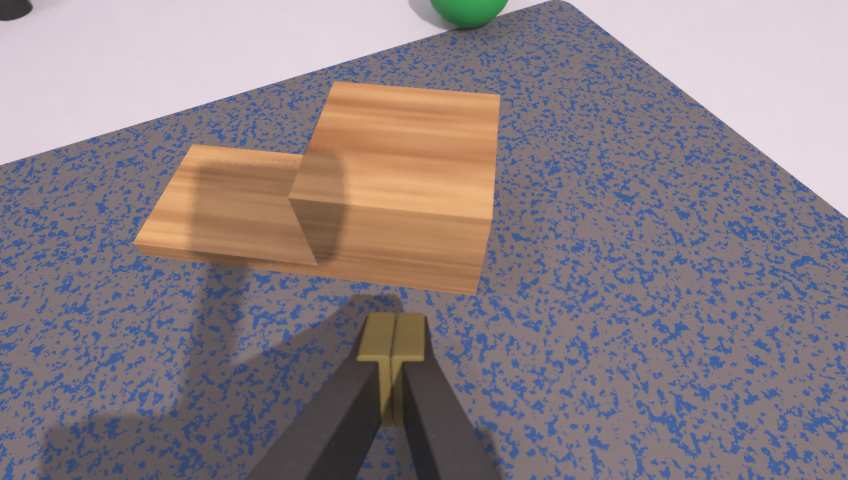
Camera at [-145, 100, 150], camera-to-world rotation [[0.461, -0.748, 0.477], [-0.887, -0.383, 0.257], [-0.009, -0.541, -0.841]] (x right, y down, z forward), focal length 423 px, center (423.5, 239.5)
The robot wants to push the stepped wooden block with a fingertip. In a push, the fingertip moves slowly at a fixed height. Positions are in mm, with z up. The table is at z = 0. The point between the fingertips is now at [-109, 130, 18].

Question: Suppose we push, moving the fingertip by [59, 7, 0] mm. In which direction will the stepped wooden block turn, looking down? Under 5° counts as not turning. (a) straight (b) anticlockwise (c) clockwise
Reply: b

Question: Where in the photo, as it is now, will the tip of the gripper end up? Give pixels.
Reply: [455, 206]

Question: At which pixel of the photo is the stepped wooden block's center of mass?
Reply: [374, 194]

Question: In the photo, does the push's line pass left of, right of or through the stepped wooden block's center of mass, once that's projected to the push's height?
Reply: Right of it

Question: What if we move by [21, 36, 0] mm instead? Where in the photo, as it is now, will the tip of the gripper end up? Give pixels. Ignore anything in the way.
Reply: [340, 250]

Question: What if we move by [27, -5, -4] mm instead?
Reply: [448, 290]
